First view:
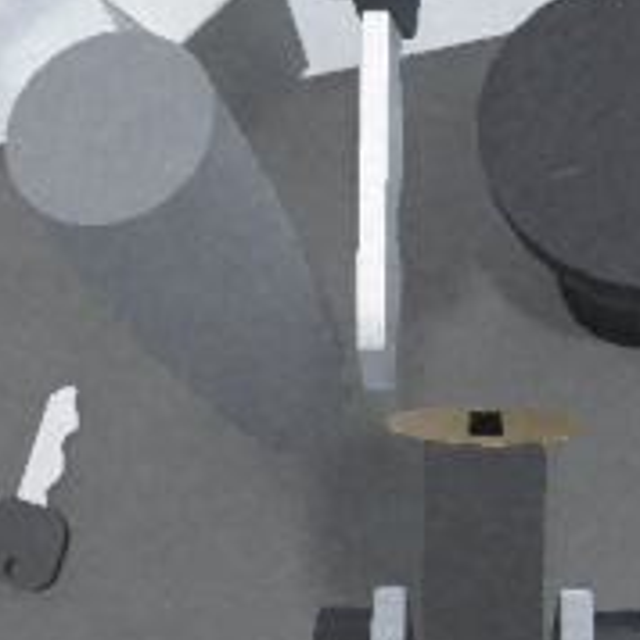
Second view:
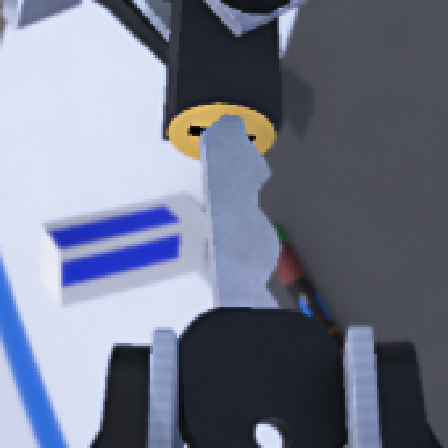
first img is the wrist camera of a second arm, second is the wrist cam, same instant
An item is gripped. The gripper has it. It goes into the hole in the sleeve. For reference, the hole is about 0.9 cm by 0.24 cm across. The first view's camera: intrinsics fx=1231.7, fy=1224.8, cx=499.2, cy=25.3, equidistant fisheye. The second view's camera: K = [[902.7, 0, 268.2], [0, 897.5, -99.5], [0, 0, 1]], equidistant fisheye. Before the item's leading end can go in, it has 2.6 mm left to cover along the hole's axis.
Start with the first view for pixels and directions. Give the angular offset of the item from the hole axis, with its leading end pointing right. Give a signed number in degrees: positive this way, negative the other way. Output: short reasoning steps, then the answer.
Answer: Leading end at [380, 387]
20 mm back along its center line: [383, 114]
If it were straight, that would be at [384, 111]
The difference has a component of 2.0 px left
At about 13.82 px/mm, that's 2.0 / 13.82 = 0.1 mm
Its back end leans asin(0.1 / 20) = 0° that way
So: 0
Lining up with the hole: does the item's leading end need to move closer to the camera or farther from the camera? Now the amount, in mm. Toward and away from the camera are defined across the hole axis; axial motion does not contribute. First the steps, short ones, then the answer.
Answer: The first view: leading end at [380, 387], hole at [485, 423]
The second view: leading end at [231, 119], hole at [221, 135]
Let g be the gap along the axis, d the offset away from the first view's camera, and s the offset to the right in the first view
s ≈ -7.6 mm
In the first view it looks 2.4 mm out along the axis: 0.98 g + 0.2 d + 0.01 s = 2.4
In the second view it looks 1.2 mm across the axis (right is positive): 0.98 d - 0.21 s = 1.2
Solving: g = 2.6 mm, d = -0.4 mm
So: Farther, 0.4 mm
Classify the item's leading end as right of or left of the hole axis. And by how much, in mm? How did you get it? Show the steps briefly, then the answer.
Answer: Leading end at [380, 387], hole at [485, 423]
Gap along the axis ≈ 2.6 mm
Pushed straight in, it lands at [380, 423]
Its miss has a component of 105.5 px left
Scale that way ≈ 13.95 px/mm
Offset = 105.5 / 13.95 = 7.6 mm
So: Left, 7.6 mm
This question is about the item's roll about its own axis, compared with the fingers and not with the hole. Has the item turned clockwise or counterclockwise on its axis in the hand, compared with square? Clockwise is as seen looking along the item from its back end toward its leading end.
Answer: Clockwise
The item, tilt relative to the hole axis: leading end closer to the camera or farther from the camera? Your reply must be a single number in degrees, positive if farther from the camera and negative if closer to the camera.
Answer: -6
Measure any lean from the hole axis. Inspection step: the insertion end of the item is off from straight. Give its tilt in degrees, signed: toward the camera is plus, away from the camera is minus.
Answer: 6°
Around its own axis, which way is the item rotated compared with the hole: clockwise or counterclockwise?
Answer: Clockwise
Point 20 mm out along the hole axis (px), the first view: [489, 149]
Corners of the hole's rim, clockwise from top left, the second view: [190, 124], [256, 135], [251, 145], [186, 134]
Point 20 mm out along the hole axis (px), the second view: [219, 268]
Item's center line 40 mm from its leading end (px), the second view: [267, 427]
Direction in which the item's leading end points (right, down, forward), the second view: [-0.11, -0.66, 0.74]
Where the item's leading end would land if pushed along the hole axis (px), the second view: [231, 102]
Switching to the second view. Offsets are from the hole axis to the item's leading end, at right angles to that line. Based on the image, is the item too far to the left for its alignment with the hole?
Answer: No
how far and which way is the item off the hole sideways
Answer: 1.2 mm right
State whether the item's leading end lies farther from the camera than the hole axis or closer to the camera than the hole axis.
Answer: Closer
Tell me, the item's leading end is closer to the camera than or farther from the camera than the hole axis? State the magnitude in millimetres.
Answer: Closer, 7.5 mm
